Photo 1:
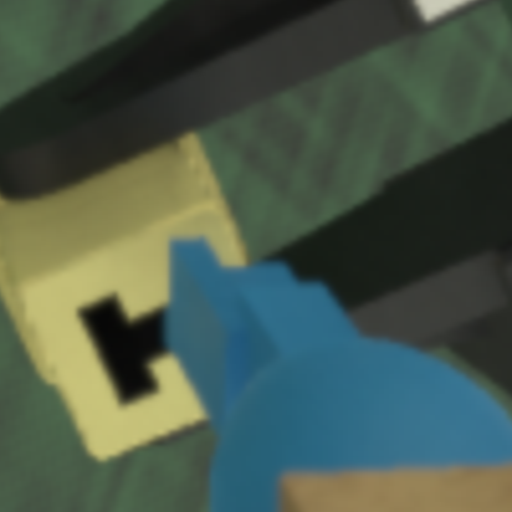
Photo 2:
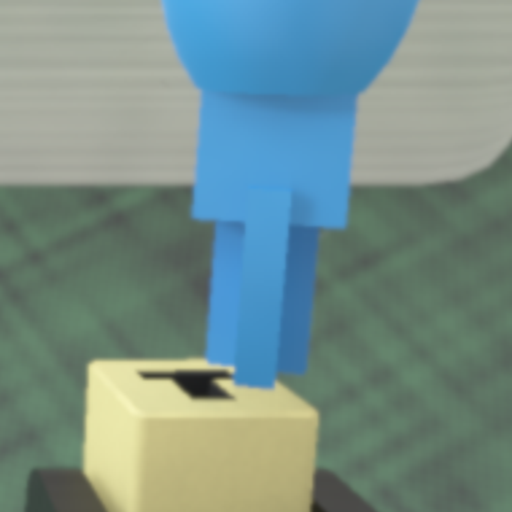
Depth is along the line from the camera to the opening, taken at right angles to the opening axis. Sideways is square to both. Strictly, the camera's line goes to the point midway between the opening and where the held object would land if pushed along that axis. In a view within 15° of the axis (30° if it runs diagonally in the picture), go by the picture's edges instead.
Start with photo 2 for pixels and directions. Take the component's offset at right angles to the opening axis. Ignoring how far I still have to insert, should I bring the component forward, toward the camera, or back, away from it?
I should bring it back.
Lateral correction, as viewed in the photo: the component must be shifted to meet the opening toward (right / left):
Left
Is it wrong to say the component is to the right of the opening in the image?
No
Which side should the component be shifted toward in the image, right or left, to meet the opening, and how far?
Left, 4.7 mm
